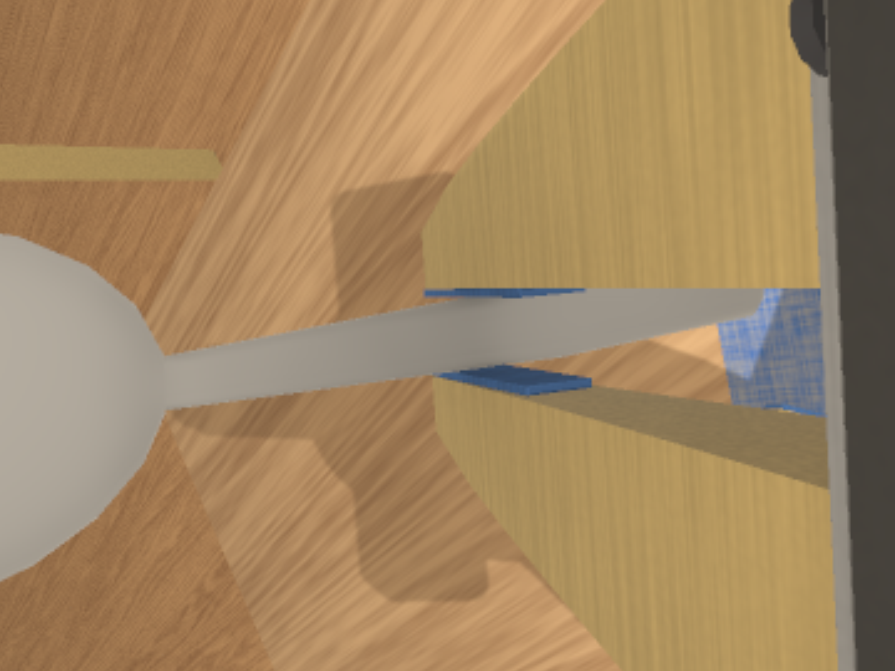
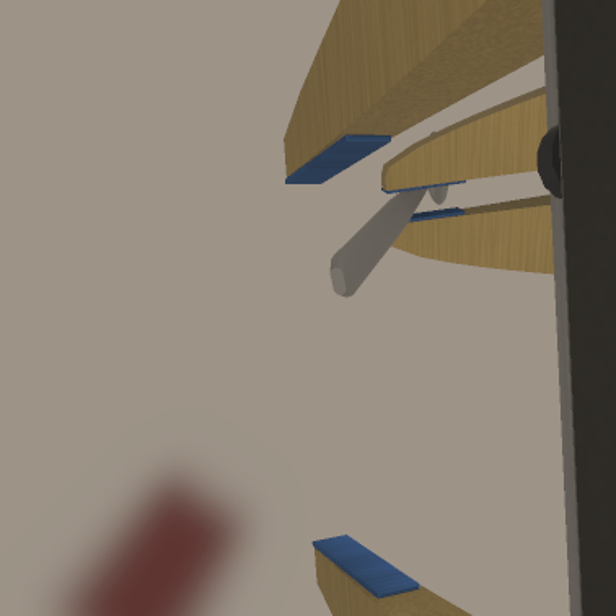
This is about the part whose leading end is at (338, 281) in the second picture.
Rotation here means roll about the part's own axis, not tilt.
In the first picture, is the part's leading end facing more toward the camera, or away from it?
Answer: away
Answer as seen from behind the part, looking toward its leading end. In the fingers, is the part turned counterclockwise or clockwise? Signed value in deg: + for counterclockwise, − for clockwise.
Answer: -8.0
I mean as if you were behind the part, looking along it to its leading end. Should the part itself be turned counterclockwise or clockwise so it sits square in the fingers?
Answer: counterclockwise
